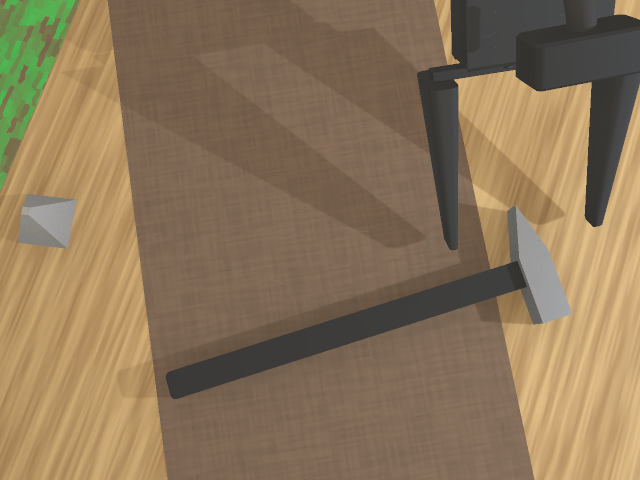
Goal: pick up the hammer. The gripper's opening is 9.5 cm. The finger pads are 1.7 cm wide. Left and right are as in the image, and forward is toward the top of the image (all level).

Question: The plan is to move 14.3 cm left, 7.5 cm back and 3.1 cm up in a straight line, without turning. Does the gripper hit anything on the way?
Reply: Yes.
